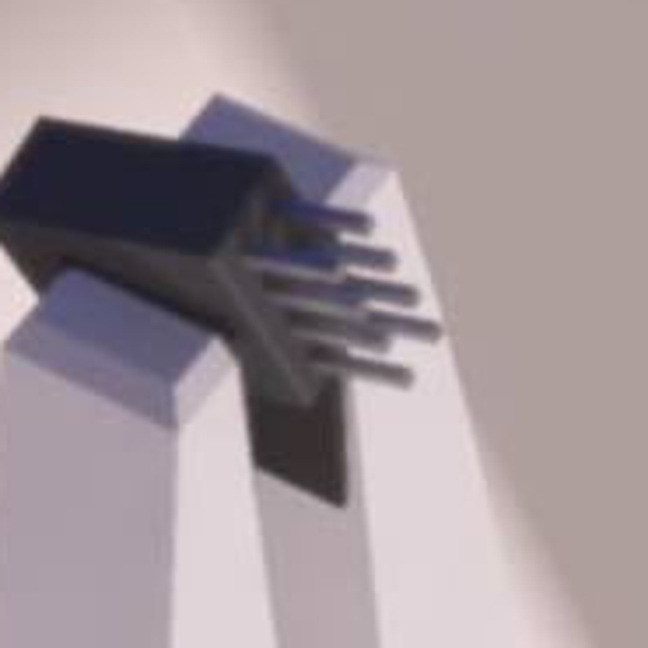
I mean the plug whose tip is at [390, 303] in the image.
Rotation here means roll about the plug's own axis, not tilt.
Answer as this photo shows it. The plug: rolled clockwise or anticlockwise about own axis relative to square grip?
anticlockwise
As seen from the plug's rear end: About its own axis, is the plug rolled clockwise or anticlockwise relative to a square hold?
clockwise
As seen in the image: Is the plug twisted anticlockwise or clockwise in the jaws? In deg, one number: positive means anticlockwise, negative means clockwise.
9
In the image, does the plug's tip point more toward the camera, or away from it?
toward
